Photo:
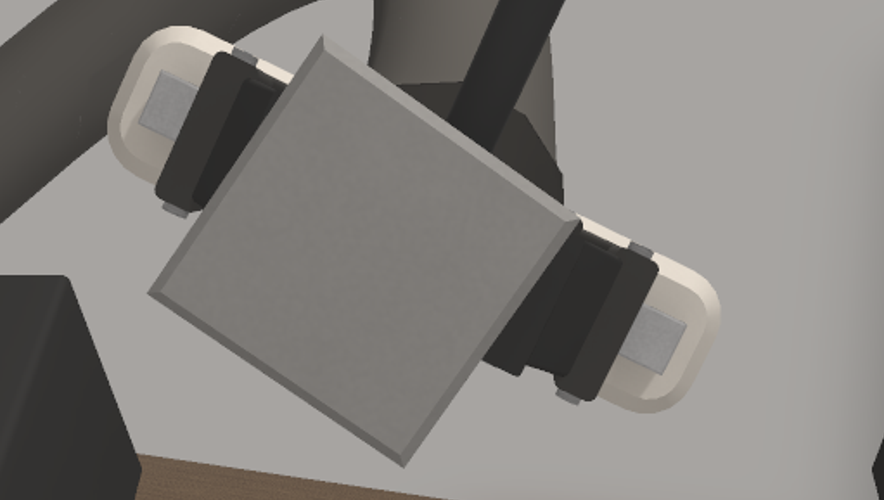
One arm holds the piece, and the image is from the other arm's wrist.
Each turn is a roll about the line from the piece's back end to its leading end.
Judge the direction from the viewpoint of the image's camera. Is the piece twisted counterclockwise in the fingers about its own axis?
No
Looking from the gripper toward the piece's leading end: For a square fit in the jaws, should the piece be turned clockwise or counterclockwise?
Clockwise
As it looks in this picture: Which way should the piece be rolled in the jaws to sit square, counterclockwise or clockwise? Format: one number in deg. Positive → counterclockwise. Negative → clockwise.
9
